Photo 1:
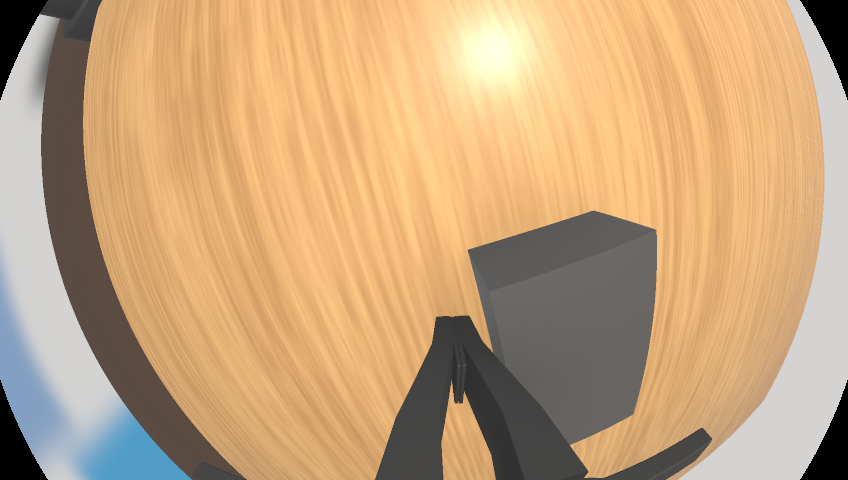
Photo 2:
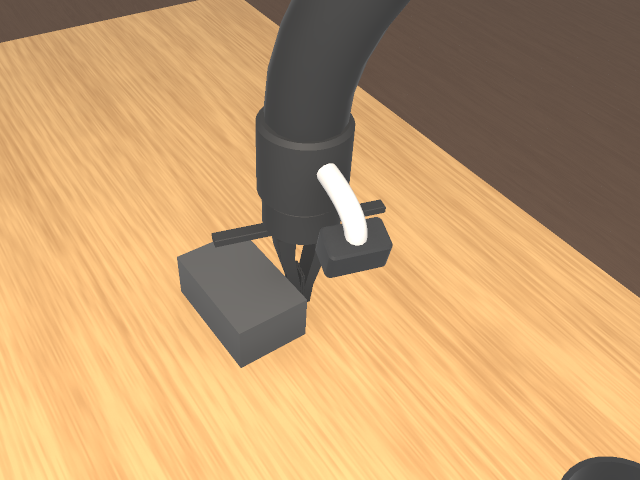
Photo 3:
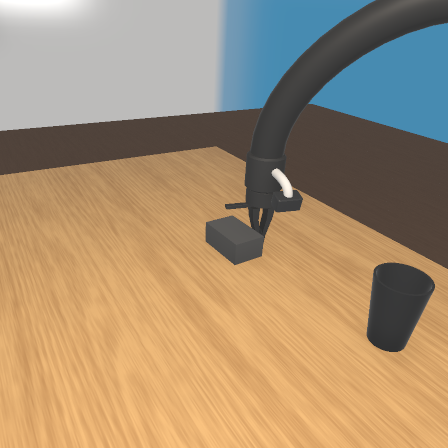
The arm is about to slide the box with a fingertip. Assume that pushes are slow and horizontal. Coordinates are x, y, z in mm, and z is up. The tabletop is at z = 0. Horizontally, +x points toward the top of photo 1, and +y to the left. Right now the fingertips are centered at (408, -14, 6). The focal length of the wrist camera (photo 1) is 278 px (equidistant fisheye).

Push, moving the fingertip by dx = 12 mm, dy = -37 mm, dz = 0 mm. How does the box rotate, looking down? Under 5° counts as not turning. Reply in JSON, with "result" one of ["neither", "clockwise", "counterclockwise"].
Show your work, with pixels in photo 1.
The push goes from (452, 334) to (544, 303).
In photo 1, it goes mostly right.
The center of mass is at (567, 346). Projected to the push's height, it's at (554, 330).
The push's line passes above the center of mass.
Pushing right, above the center of mass, turns it clockwise.
Answer: {"result": "clockwise"}

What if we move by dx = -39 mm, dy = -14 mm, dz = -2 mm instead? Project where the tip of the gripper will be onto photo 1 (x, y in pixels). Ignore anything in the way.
(475, 395)
